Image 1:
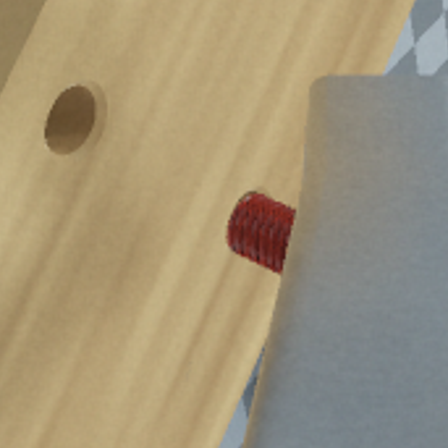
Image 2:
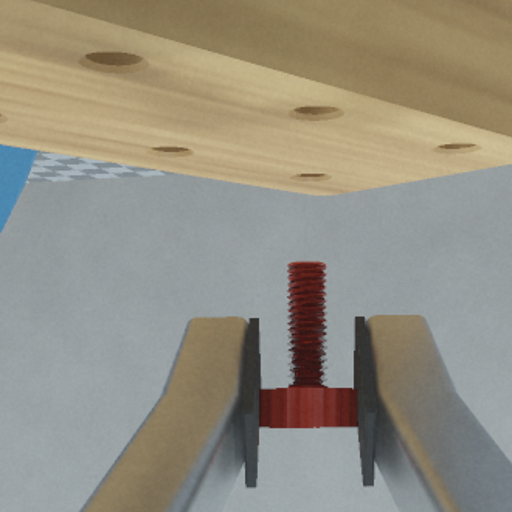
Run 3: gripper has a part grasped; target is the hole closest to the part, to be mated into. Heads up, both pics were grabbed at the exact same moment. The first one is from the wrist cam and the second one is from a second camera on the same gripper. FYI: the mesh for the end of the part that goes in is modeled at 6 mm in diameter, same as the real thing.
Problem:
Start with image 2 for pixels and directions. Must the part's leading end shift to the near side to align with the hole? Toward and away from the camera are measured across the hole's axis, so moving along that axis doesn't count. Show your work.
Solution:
Image 2: tip at x=306, y=264, hole at x=316, y=113
Image 1: tip at x=246, y=223, hole at x=76, y=122
Let g be the gap along the axis, d the offset away from image 2's camera, and s the offset to the right in image 2
s ≈ -1.7 mm
In image 2 it looks 21.9 mm out along the axis: 0.97 g + 0.25 d = 21.9
In image 1 it looks 2.9 mm across the axis (down is positive): -0.65 d - 0.76 s = 2.9
Solving: g = 23.2 mm, d = -2.5 mm
Final answer: no
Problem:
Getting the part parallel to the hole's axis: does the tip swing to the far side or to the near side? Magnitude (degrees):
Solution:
near side, 3°
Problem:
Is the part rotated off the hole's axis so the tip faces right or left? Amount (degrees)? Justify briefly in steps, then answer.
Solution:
Tip at x=306, y=264
20 mm back along its center line: x=307, y=402
If it were straight, that would be at x=308, y=402
The difference has a component of 0.5 px left
At about 6.99 px/mm, that's 0.5 / 6.99 = 0.1 mm
Its tail end leans asin(0.1 / 20) = 0° that way
Final answer: 0°
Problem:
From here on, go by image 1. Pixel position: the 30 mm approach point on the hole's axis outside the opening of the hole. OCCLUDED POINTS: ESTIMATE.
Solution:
x=323, y=217
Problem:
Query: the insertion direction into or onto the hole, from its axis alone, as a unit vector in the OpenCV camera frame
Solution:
[-0.82, -0.26, 0.51]
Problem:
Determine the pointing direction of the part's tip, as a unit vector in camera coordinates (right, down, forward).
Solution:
[-0.79, -0.28, 0.55]
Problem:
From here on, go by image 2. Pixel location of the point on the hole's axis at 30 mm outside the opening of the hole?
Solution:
x=318, y=310
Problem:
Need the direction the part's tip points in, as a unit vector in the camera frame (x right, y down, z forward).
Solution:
[-0.01, -0.98, 0.19]
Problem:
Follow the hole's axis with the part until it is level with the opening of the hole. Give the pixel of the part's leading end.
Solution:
x=304, y=109
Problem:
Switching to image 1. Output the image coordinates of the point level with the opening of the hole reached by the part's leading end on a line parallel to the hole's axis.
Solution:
x=60, y=148
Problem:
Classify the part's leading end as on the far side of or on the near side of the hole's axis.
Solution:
near side
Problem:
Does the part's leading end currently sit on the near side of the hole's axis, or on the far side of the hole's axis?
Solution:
near side
